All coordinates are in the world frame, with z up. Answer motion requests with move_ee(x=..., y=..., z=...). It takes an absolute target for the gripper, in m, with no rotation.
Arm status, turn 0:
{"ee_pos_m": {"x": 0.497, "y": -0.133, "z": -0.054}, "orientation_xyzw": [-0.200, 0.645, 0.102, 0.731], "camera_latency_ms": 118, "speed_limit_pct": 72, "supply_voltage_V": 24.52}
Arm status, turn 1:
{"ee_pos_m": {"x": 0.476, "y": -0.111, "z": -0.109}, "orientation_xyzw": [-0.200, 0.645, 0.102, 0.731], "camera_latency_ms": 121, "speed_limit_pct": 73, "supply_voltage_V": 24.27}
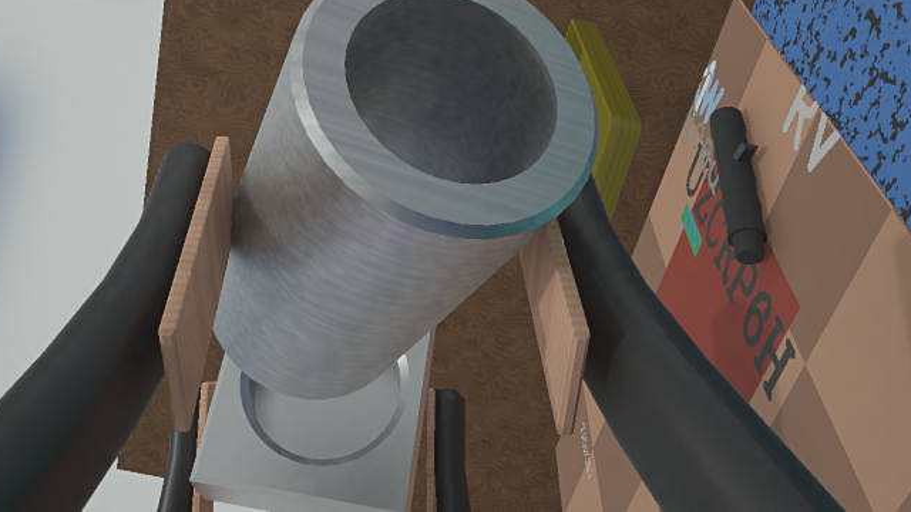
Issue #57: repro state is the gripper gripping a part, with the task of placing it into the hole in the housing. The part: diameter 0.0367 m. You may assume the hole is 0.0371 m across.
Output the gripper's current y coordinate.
-0.111

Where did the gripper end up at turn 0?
{"x": 0.497, "y": -0.133, "z": -0.054}

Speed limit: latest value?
73%
